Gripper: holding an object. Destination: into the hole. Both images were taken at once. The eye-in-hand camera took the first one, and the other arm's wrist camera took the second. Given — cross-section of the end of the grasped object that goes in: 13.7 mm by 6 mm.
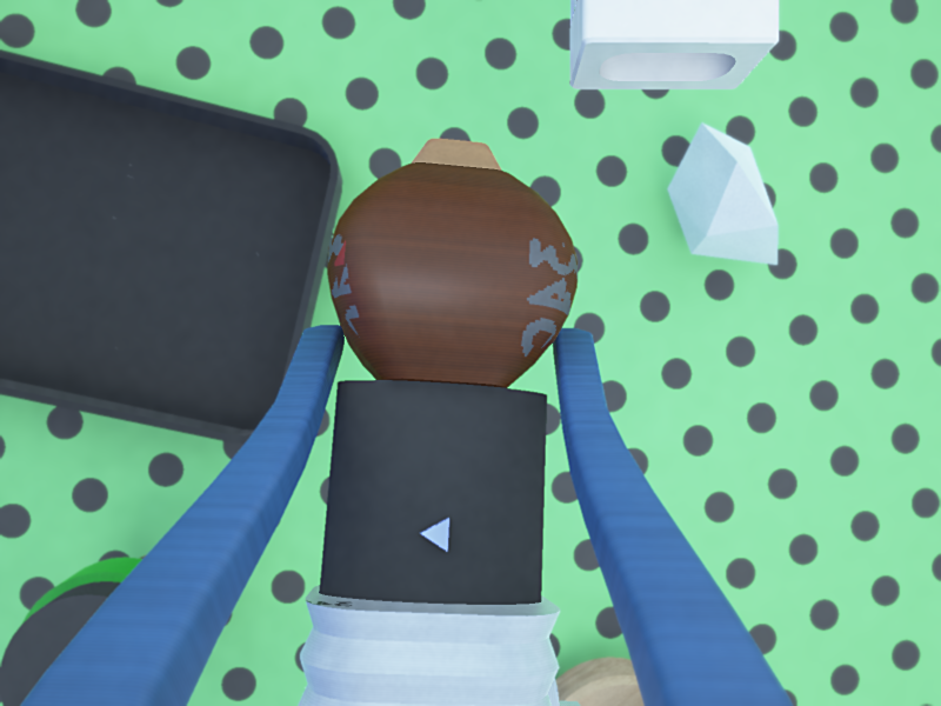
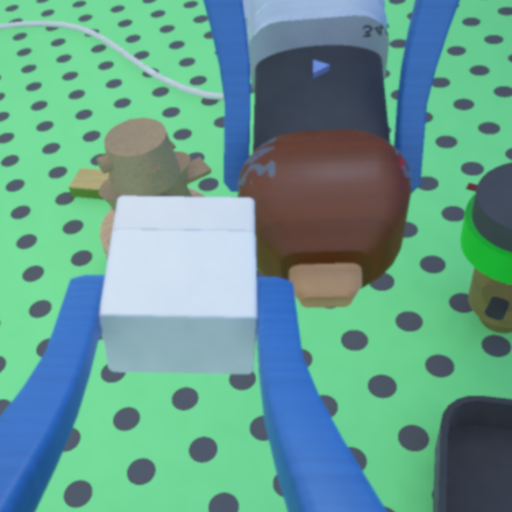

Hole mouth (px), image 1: [666, 67]
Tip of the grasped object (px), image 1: [457, 146]
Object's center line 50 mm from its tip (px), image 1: [438, 488]
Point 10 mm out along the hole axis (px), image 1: [665, 152]
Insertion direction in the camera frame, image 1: [0.01, -1.00, 0.02]
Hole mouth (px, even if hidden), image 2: [186, 227]
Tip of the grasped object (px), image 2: [325, 302]
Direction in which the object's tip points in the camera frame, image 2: [-0.06, 0.86, -0.50]
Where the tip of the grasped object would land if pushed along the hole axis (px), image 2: [327, 313]
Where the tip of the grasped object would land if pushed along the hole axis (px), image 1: [457, 128]
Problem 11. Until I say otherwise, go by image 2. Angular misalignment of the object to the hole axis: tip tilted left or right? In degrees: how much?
Left, 2.6 degrees
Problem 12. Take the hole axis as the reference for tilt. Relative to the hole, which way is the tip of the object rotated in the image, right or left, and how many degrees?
Left, 2.6 degrees
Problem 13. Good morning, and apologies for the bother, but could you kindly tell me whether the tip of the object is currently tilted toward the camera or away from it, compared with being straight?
Away
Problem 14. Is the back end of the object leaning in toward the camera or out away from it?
toward
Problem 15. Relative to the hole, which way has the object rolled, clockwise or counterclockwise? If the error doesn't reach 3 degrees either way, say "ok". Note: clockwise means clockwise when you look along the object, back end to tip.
Clockwise
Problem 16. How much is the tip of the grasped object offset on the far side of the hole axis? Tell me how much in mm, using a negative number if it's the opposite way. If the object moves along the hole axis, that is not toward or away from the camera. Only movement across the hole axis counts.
+23
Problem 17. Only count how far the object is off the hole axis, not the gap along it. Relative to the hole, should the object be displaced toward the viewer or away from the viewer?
Toward the viewer
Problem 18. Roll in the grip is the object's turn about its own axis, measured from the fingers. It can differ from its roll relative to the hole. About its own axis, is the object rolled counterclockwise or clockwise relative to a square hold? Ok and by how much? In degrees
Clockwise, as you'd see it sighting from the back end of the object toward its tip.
Clockwise, 7.3 degrees
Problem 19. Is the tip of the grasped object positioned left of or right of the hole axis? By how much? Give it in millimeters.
Right, 24 mm
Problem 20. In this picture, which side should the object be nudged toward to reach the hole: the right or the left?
It should be nudged toward the left.
